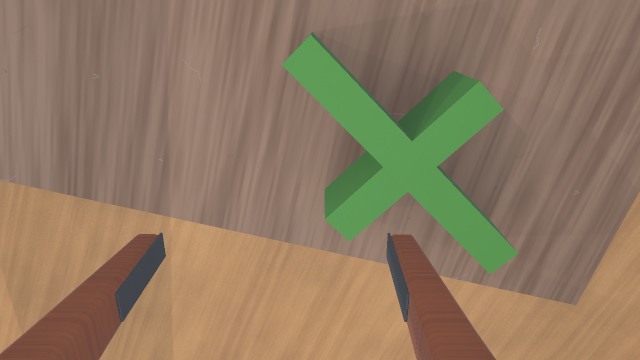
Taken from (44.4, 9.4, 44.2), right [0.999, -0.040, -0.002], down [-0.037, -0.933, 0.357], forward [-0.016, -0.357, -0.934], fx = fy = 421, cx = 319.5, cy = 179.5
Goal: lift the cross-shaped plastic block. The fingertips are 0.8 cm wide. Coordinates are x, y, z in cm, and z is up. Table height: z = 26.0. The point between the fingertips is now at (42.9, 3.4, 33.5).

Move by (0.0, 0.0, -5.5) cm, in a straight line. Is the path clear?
No.

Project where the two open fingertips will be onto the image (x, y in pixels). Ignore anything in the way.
(211, 177) and (367, 177)
